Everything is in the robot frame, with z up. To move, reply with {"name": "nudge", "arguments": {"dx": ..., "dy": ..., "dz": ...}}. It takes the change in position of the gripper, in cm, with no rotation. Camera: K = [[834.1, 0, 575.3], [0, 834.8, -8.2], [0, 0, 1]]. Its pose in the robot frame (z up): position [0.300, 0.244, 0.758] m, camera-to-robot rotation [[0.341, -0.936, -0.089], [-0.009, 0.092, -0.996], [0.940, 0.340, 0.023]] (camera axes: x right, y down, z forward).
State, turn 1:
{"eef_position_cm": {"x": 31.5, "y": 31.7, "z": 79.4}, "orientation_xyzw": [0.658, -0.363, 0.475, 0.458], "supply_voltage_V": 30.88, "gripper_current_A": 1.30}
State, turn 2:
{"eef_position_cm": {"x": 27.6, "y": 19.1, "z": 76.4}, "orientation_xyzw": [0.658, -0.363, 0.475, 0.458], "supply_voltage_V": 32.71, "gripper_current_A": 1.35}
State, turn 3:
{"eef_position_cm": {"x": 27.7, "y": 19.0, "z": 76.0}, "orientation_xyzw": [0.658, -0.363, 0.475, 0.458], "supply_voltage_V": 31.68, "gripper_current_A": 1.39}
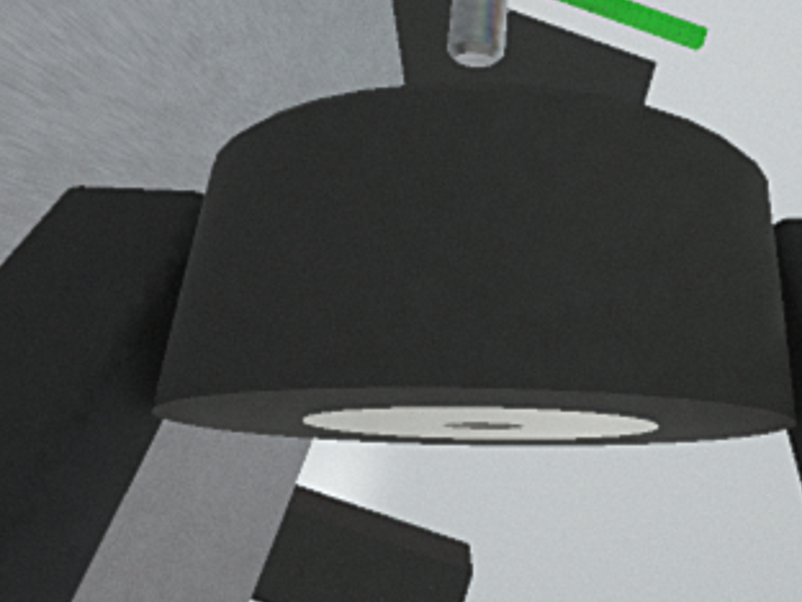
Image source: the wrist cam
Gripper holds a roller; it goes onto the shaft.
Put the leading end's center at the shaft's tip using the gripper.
{"name": "nudge", "arguments": {"dx": 0.7, "dy": -0.4, "dz": -0.5}}

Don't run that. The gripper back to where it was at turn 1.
{"name": "nudge", "arguments": {"dx": 3.8, "dy": 12.7, "dz": 3.4}}

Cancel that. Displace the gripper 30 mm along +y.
{"name": "nudge", "arguments": {"dx": 0.0, "dy": 3.0, "dz": 0.0}}
